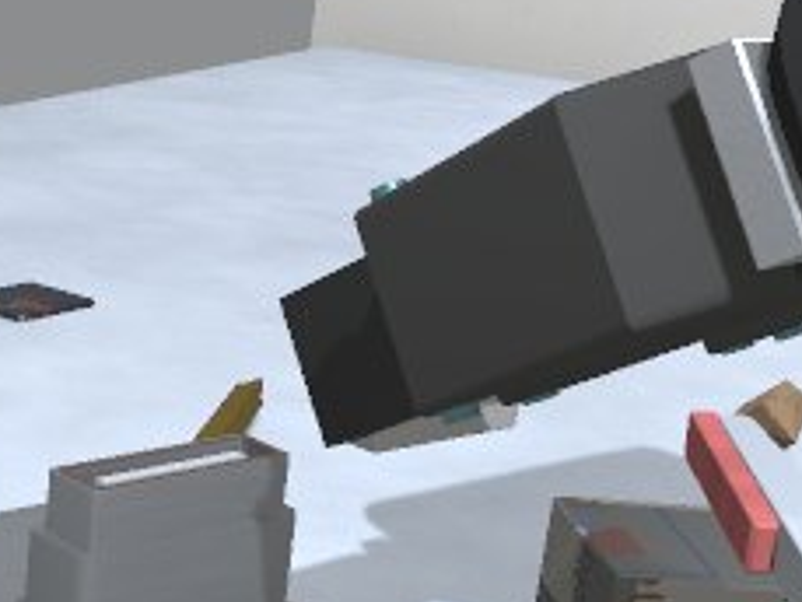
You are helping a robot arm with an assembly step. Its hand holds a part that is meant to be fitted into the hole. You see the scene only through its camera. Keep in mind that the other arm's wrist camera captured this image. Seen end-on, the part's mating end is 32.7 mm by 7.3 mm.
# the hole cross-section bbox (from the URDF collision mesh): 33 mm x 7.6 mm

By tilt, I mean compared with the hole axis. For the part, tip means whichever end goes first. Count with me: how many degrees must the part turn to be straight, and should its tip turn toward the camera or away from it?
1.5 degrees, away from the camera.

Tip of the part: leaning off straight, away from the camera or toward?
Toward

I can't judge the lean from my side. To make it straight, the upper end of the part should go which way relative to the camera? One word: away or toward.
toward

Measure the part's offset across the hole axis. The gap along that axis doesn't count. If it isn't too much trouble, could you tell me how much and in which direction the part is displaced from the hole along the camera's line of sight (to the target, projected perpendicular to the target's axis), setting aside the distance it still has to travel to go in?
6.5 mm away from the camera

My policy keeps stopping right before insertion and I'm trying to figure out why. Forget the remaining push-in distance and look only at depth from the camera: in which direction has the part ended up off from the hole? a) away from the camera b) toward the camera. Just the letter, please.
a

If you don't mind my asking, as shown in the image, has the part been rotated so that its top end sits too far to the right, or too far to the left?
Its top end sits 1.6° too far to the right.

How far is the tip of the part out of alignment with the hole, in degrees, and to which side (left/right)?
1.6 degrees, left

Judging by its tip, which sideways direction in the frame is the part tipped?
Left

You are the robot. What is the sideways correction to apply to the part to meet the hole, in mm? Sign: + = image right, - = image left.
-35.6 mm

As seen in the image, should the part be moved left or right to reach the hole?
Left
